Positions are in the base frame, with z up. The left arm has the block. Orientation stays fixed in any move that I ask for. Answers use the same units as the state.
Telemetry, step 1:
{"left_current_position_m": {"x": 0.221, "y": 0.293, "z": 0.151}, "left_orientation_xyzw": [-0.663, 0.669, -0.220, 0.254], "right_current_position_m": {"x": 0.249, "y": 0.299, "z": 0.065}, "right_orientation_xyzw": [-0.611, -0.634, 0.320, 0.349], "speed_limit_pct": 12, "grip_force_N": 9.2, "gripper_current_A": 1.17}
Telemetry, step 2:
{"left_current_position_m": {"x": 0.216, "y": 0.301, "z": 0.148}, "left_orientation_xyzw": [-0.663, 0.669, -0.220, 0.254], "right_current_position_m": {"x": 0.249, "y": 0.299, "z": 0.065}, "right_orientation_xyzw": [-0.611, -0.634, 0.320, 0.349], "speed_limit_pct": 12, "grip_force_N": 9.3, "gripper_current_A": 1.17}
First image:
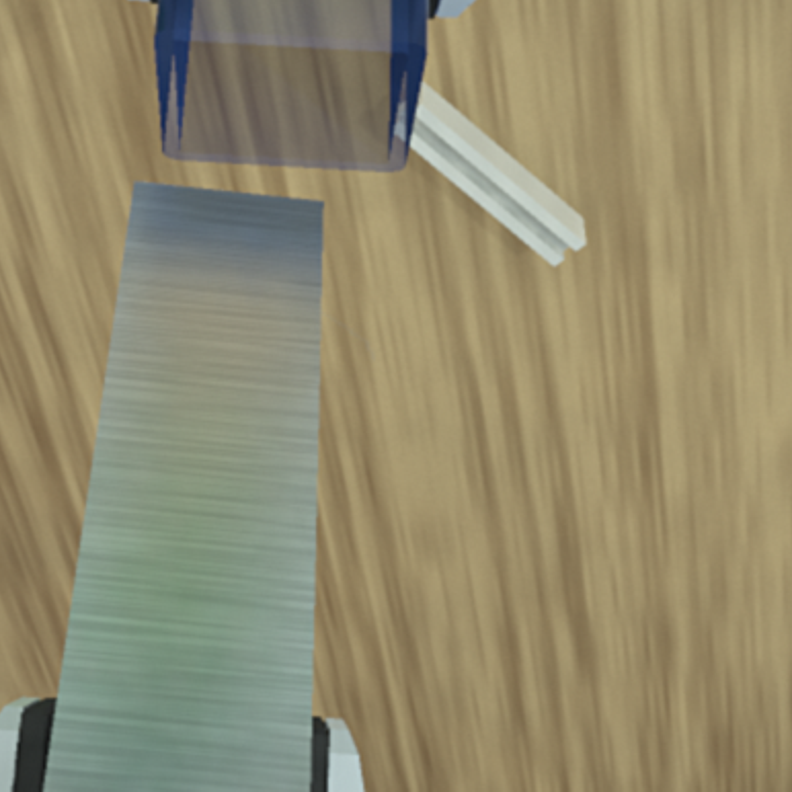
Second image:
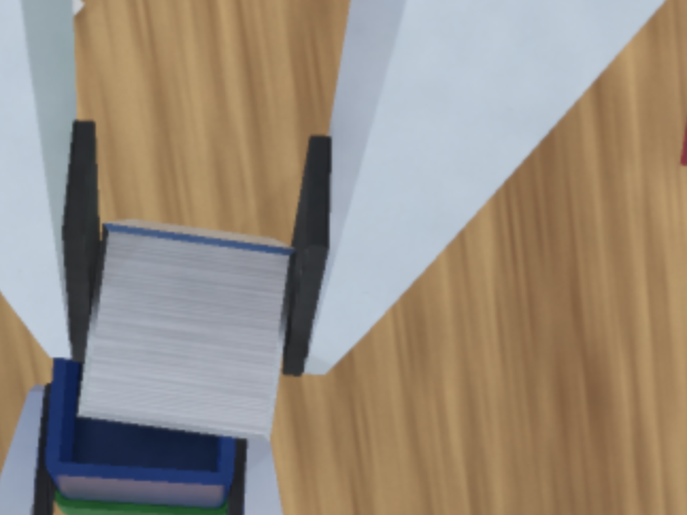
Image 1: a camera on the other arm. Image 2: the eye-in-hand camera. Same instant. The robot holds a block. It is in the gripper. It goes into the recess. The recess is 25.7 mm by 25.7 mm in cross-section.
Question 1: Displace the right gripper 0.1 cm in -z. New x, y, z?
{"x": 0.249, "y": 0.299, "z": 0.064}
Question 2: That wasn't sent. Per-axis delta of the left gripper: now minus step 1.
{"x": -0.005, "y": 0.008, "z": -0.003}
